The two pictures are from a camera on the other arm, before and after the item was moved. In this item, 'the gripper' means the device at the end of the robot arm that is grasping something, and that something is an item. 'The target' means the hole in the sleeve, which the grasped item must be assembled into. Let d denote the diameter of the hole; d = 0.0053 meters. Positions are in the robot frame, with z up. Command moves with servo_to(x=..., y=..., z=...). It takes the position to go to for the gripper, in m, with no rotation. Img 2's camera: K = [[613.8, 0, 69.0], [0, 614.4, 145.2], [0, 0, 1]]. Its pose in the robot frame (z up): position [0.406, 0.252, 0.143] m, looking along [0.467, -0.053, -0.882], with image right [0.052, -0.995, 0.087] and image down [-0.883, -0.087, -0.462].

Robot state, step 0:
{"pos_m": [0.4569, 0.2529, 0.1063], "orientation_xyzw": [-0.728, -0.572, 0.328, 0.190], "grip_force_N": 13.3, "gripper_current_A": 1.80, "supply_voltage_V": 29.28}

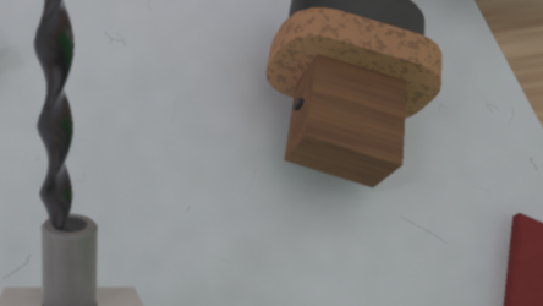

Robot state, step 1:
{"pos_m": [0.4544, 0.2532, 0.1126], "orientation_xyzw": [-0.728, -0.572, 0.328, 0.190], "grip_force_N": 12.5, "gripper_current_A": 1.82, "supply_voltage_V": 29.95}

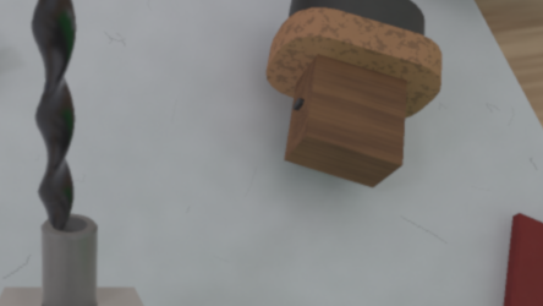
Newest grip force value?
12.5 N
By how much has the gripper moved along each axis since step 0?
[-0.0025, 0.0003, 0.0063]
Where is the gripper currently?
[0.4544, 0.2532, 0.1126]
